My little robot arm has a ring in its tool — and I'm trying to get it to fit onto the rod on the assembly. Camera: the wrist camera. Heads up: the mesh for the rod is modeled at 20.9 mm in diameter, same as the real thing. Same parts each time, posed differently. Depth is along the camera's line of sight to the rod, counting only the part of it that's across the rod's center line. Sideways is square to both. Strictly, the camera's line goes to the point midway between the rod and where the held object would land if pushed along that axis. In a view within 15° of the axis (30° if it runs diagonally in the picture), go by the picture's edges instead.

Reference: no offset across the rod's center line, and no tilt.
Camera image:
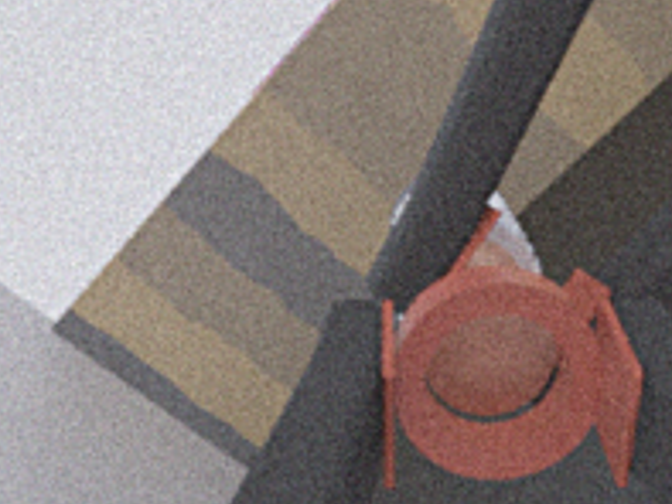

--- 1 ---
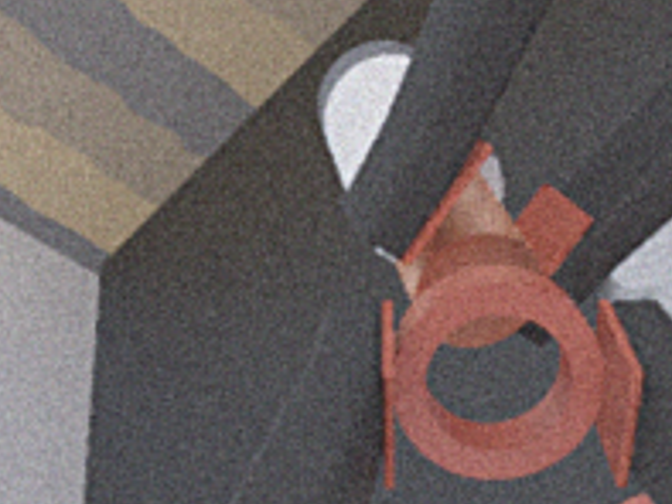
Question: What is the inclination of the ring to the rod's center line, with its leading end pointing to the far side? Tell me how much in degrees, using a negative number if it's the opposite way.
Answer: +16

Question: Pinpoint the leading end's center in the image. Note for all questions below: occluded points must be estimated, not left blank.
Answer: (490, 360)

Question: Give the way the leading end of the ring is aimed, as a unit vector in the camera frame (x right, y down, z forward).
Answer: [0.01, -0.34, 0.94]

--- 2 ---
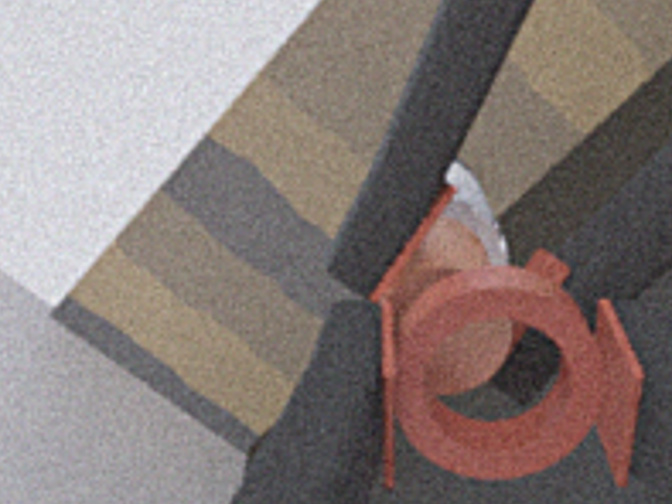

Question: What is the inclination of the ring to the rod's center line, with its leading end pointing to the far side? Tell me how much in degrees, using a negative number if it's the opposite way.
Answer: -2

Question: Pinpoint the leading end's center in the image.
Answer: (491, 359)

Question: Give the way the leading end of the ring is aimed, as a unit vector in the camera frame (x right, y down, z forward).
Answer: [0.04, -0.39, 0.92]

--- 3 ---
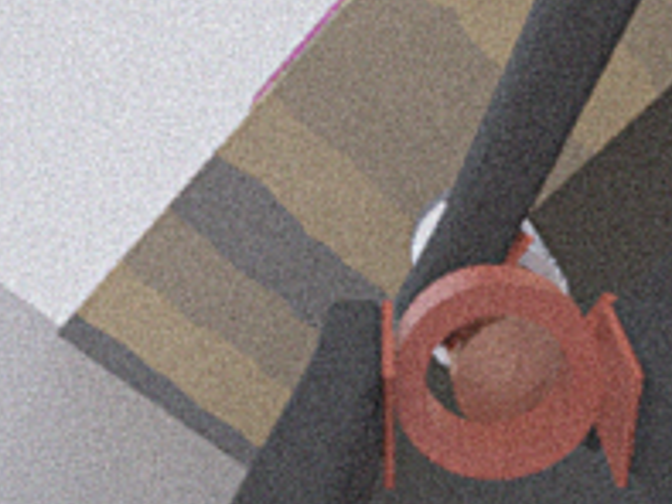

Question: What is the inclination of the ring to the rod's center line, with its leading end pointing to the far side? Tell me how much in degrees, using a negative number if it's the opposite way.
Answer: 0

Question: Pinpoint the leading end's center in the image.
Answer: (490, 360)

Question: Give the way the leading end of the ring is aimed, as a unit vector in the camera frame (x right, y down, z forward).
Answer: [0.01, -0.35, 0.94]

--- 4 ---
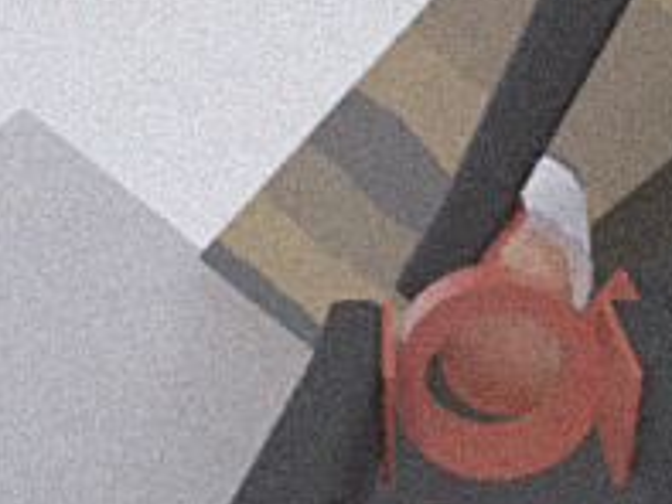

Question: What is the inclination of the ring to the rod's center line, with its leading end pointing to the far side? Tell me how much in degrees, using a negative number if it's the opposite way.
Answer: +5

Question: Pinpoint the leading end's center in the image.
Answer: (490, 360)

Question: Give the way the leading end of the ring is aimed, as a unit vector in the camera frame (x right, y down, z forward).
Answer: [0.01, -0.34, 0.94]

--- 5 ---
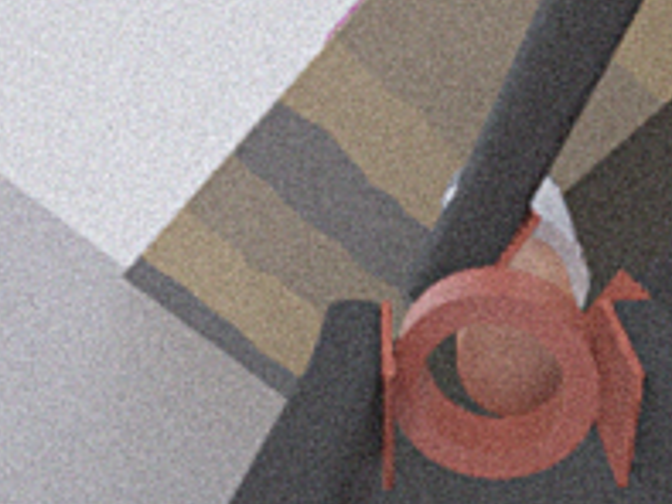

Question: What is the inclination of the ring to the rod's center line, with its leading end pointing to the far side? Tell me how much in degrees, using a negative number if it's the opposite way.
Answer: -3

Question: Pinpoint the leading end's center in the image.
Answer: (495, 358)

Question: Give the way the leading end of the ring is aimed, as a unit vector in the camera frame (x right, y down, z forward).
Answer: [0.18, -0.46, 0.87]
